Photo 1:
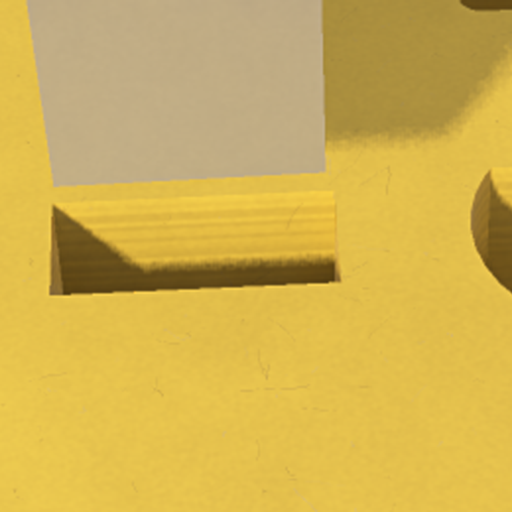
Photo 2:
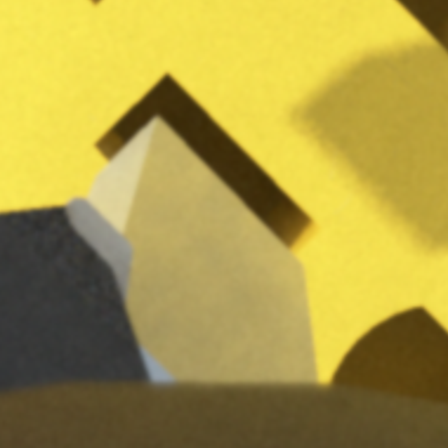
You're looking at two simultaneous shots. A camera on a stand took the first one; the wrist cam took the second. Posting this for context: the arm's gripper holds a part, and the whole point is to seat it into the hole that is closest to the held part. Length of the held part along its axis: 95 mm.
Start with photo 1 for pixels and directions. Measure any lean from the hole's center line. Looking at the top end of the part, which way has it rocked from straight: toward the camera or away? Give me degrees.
Toward the camera, 4°

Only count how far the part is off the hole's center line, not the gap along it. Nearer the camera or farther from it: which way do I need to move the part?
Farther from it.

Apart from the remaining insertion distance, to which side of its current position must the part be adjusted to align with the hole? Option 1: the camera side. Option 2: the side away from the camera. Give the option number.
2
